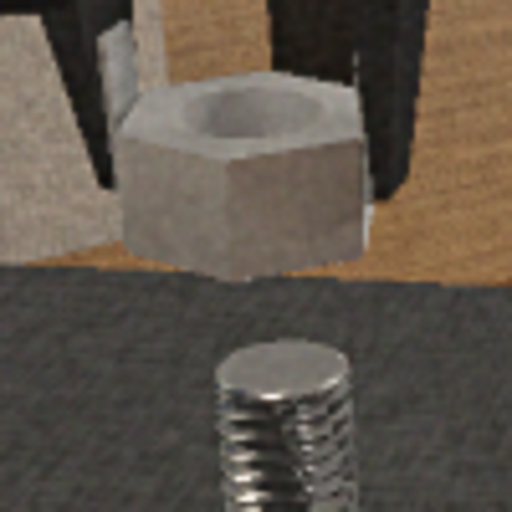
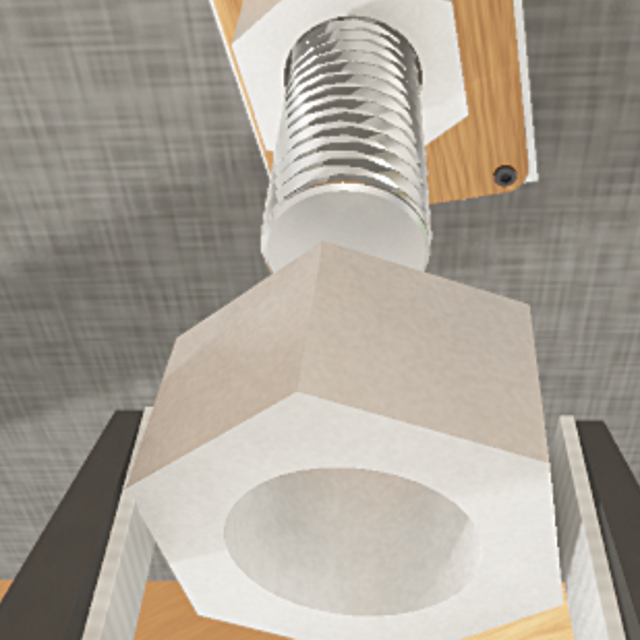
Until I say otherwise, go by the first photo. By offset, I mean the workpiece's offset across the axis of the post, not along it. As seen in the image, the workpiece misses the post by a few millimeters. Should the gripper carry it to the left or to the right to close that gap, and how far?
To the right, 3 mm
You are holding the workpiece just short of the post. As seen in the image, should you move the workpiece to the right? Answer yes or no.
Yes
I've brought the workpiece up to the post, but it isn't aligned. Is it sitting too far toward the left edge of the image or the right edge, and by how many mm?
The left edge, 3 mm
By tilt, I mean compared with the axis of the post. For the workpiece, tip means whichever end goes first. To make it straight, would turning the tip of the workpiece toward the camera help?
Yes
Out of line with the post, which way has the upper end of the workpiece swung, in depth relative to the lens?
Toward the lens
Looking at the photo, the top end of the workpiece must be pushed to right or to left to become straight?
left
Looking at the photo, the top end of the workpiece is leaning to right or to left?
right
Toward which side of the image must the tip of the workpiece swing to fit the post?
Right
